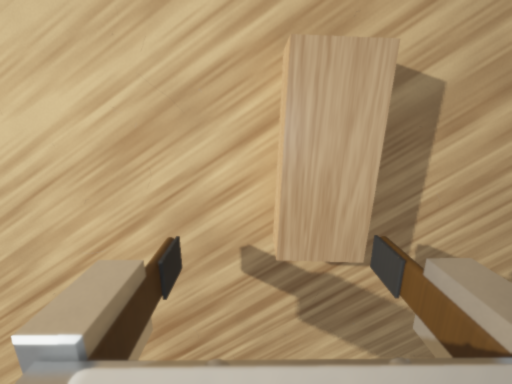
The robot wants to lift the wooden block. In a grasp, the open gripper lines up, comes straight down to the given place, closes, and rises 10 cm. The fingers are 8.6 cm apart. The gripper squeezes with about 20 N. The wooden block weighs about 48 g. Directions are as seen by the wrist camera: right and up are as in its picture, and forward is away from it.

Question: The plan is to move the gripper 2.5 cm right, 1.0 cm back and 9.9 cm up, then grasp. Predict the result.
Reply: The fingers miss it, and close on air.
